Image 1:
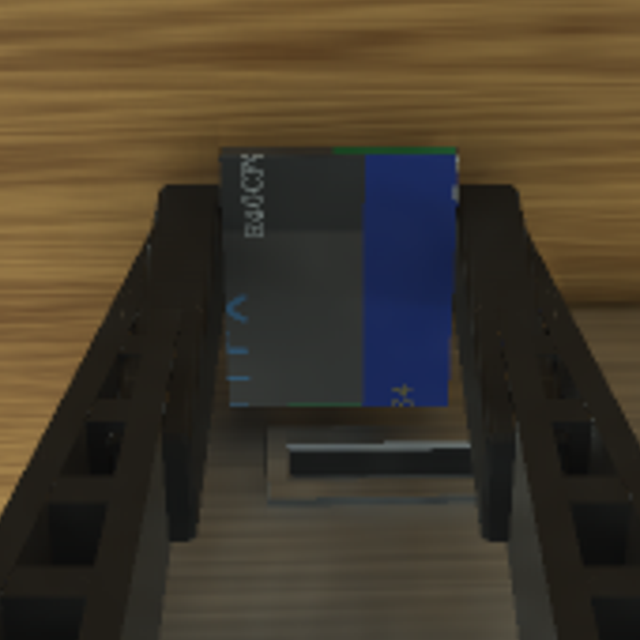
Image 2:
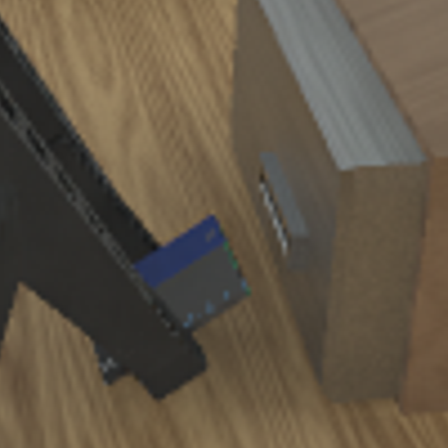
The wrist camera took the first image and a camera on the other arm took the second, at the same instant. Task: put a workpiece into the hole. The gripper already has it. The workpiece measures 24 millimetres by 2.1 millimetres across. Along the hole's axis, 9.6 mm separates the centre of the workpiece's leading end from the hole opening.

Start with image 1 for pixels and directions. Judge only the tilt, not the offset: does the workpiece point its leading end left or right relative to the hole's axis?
Right
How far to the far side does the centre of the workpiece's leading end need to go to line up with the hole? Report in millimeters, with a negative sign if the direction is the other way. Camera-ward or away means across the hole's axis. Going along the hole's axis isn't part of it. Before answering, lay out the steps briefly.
Image 1: leading end at [338, 401], hole at [398, 460]
Image 2: leading end at [231, 252], hole at [273, 210]
Let g be the gap along the axis, d the offset away from image 1's camera, and s the offset to the right in image 1
s ≈ -8.5 mm
In image 1 it looks 3.0 mm out along the axis: 0.3 g + 0.95 d + 0.08 s = 3.0
In image 2 it looks 8.6 mm out along the axis: 0.98 g + 0.17 d + 0.12 s = 8.6
Solving: g = 9.7 mm, d = 0.8 mm
Answer: -0.8
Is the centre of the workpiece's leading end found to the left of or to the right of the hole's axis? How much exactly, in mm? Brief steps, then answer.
Leading end at [338, 401], hole at [398, 460]
Gap along the axis ≈ 9.6 mm
Pushed straight in, it lands at [331, 427]
Its miss has a component of 73.9 px left
Scale that way ≈ 8.66 px/mm
Offset = 73.9 / 8.66 = 8.5 mm
Answer: Left, 8.5 mm
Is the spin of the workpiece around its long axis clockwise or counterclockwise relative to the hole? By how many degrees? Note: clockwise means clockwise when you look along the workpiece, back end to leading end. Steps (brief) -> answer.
Across its leading end, its midline runs from [230, 401] to [447, 401]
Matched to the hole, that would run from [230, 406] to [446, 397]
So it's rolled about 4° clockwise
Answer: Clockwise, 4°
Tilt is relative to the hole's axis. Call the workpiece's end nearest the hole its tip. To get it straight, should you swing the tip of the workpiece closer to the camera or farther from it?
farther
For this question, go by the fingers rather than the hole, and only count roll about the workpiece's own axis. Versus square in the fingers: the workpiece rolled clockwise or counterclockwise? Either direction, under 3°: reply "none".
none
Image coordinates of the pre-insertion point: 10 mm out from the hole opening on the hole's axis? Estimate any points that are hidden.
[409, 435]
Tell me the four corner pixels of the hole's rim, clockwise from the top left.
[290, 449], [502, 446], [505, 472], [291, 475]
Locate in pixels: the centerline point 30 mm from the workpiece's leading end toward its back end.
[338, 167]
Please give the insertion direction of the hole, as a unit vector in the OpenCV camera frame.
[-0.09, 0.51, 0.86]
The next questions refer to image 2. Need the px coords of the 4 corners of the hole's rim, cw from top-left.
[261, 170], [287, 239], [286, 252], [260, 183]
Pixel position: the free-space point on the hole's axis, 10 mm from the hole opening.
[223, 213]
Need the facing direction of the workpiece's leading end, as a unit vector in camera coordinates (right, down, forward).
[0.84, -0.54, -0.02]
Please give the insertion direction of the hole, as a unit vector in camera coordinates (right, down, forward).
[0.97, -0.05, 0.22]
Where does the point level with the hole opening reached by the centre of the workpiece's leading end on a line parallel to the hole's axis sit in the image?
[280, 248]
